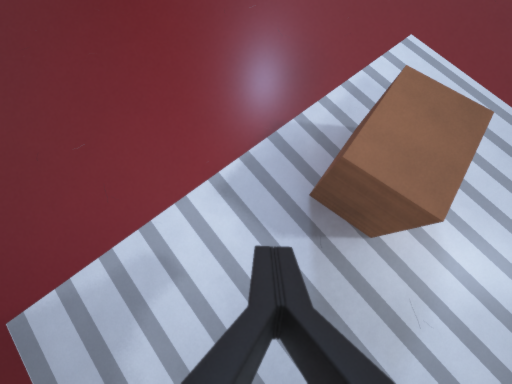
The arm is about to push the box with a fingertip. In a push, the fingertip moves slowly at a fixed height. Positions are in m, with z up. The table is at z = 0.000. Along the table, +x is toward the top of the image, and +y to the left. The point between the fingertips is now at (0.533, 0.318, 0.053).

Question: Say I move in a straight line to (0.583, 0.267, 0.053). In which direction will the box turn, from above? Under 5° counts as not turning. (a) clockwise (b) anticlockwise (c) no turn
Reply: a

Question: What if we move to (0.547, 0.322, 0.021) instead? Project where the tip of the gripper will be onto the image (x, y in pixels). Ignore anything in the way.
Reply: (258, 235)

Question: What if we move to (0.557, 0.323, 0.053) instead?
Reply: (258, 202)
